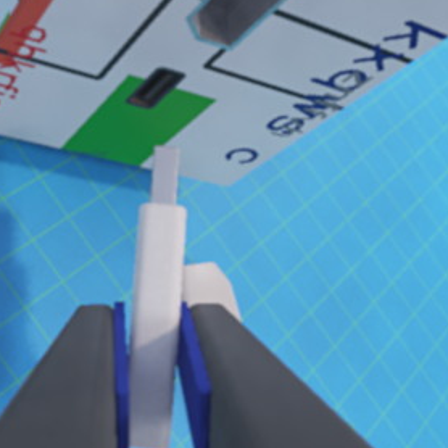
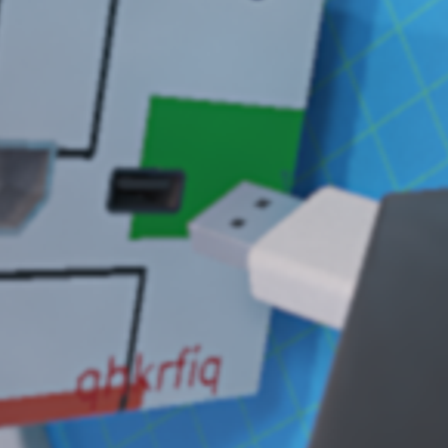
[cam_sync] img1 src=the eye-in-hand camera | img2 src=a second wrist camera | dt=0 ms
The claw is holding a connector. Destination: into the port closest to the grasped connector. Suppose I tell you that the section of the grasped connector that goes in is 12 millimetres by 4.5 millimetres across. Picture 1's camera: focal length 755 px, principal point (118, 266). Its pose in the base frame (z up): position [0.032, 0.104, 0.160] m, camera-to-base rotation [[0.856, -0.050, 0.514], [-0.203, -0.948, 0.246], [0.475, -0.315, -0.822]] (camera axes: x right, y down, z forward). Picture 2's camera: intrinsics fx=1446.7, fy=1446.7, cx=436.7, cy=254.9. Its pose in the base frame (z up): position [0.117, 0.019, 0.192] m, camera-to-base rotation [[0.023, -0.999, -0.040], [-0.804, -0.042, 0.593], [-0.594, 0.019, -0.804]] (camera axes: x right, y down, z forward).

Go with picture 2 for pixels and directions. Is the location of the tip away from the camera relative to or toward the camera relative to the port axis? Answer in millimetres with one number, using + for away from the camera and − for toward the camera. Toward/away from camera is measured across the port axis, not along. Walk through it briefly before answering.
Picture 2: tip at (218, 216), port at (146, 190)
Picture 1: tip at (165, 158), port at (154, 88)
Let g be the gap along the axis, d the offset away from picture 2's camera, and s the offset downward in picture 2
s ≈ 0.3 mm
In picture 2 it looks 9.9 mm out along the axis: 0.69 g + 0.73 d = 9.9
In picture 1 it looks 1.2 mm across the axis (right is positive): -0.71 d - 0.71 s = 1.2
Solving: g = 16.5 mm, d = -2.0 mm
=> -2.0

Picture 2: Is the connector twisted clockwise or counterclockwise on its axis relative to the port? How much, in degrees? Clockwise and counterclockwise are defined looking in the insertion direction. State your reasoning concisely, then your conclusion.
Across its tip, its midline runs from (216, 201) to (220, 230)
Matched to the port, that would run from (221, 199) to (214, 232)
So it's rolled about 28° counterclockwise
=> 28° counterclockwise

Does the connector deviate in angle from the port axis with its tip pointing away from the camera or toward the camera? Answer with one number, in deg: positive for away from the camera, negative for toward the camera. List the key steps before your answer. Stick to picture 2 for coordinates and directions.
If it were straight, the connector would be seen about 46° from end-on
It's seen about 55° from end-on
Its rear end leans 55 - 46 = 9° away from the camera, so its tip points toward the camera
=> -9

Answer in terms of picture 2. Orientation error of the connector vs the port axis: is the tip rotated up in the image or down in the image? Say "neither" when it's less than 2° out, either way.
neither
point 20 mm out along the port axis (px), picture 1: (159, 179)
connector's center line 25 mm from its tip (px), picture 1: (155, 287)
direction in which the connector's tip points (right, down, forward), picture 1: [0.08, -0.97, 0.24]
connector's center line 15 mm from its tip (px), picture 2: (309, 247)
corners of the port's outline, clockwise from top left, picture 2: (115, 172), (182, 174), (176, 208), (109, 207)
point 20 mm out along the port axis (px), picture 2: (247, 222)
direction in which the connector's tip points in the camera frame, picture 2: [-0.85, -0.28, 0.44]
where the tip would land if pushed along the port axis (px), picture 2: (135, 189)
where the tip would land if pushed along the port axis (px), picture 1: (160, 83)

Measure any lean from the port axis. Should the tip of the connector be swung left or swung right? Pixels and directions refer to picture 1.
It should be swung left.
